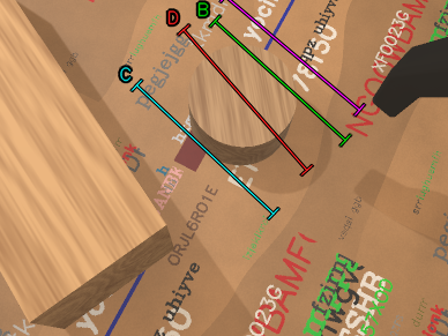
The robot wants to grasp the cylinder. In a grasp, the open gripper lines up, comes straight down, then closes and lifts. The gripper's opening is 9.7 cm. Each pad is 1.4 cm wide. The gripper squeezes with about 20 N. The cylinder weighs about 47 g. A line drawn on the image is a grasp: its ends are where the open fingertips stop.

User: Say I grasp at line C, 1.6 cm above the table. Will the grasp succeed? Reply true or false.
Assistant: false
